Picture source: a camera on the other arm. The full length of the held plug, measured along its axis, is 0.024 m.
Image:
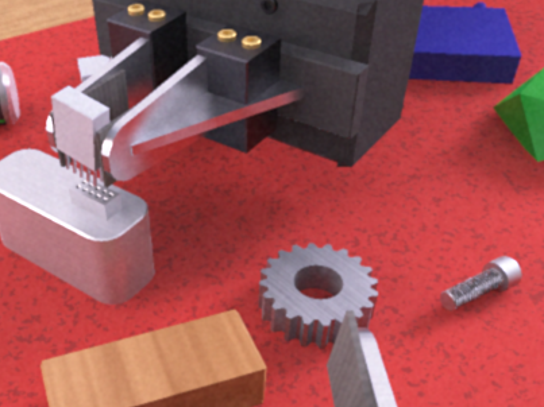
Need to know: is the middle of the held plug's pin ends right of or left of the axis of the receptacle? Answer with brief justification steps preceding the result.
Bottom at (84, 174), receptacle at (94, 190)
Gap along the axis ≈ 6.7 mm
Pushed straight in, it lands at (88, 194)
Its miss has a component of 6.2 px left
Scale that way ≈ 3.59 px/mm
Offset = 6.2 / 3.59 = 1.7 mm
=> left

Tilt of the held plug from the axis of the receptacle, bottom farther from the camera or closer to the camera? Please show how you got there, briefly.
Bottom at (84, 174)
20 mm back along its center line: (81, 114)
If it were straight, that would be at (73, 109)
The difference has a component of 5.0 px closer to the camera
At about 2.05 px/mm, that's 5.0 / 2.05 = 2.4 mm
Its top leans asin(2.4 / 20) = 7° that way, so its bottom points farther from the camera
=> farther

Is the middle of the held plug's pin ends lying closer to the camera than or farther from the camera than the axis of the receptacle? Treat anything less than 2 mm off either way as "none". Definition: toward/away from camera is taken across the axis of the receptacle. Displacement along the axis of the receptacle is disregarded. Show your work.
Bottom at (84, 174), receptacle at (94, 190)
Gap along the axis ≈ 6.7 mm
Pushed straight in, it lands at (88, 194)
Its miss has a component of 2.4 px closer to the camera
Scale that way ≈ 2.14 px/mm
Offset = 2.4 / 2.14 = 1.1 mm
=> none

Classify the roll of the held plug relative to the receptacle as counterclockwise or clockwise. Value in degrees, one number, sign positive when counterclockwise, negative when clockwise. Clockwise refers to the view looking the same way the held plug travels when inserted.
0

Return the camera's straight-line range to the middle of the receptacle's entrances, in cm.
19.2 cm

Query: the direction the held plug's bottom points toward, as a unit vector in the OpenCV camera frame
[-0.06, 0.64, 0.77]

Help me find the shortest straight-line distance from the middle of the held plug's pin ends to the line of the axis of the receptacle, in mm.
2.1
